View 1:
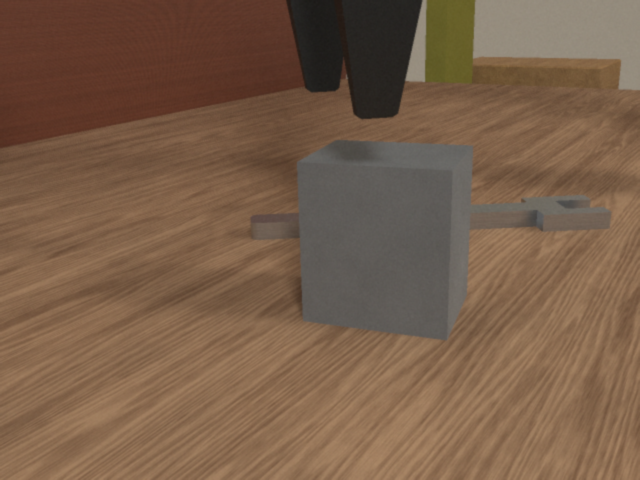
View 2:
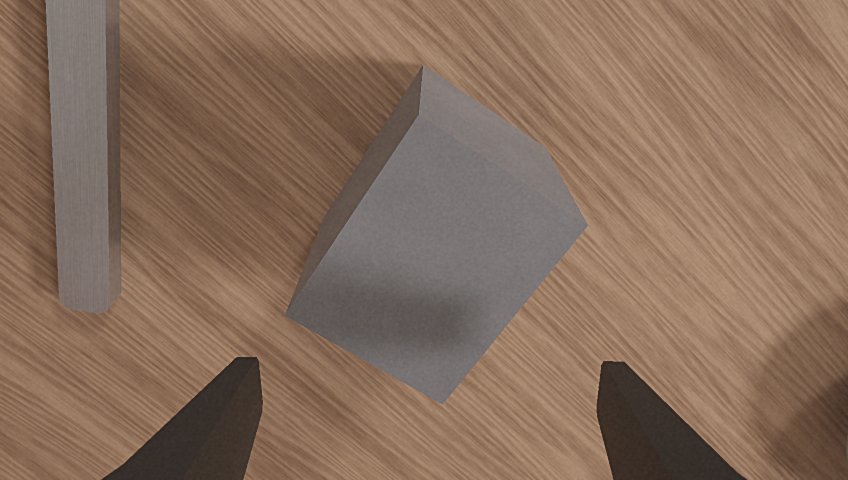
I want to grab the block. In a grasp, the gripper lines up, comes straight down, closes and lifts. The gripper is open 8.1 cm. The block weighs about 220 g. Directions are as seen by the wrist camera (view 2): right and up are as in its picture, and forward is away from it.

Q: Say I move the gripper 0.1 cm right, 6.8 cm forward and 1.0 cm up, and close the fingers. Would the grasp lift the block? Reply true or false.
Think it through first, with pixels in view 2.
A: Open fingertips: [309, 310] and [551, 313]
Their height above the table: 3.0 cm
Way in: clear.
The fingers overlap it by 4.3 cm from their tips.
They meet a corner or a slope.
That's too steep for friction to hold.
Answer: false

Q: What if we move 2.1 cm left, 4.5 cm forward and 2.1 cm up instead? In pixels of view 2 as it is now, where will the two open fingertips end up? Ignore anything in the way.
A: [225, 282] and [492, 285]

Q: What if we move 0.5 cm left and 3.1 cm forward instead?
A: [266, 360] and [552, 363]
